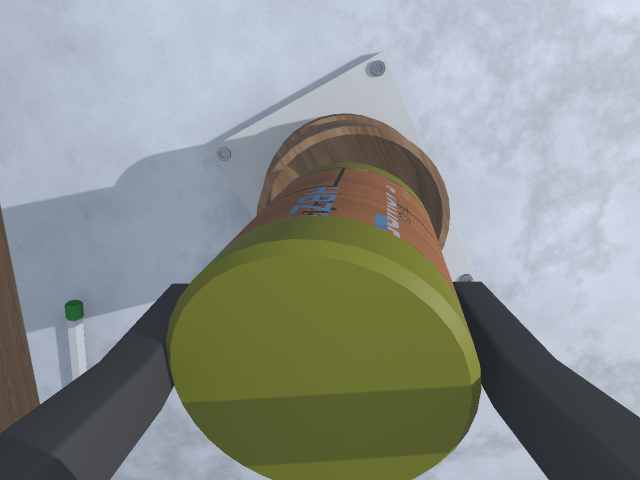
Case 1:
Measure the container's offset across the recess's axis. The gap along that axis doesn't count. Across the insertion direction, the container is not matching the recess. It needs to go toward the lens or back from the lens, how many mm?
Toward the lens, 3.4 mm.

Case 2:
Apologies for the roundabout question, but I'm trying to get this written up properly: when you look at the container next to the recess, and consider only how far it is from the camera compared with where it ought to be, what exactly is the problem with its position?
It's too far from the camera

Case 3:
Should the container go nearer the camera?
Yes

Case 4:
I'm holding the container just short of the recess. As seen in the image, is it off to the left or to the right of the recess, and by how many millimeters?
To the left, 4.1 mm

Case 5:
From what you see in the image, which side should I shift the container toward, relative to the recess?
The right

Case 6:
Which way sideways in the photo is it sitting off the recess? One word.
left

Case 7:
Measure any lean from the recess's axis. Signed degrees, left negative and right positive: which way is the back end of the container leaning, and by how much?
-10°

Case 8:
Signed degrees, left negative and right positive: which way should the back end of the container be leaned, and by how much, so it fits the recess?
+10°

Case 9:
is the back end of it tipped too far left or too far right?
left
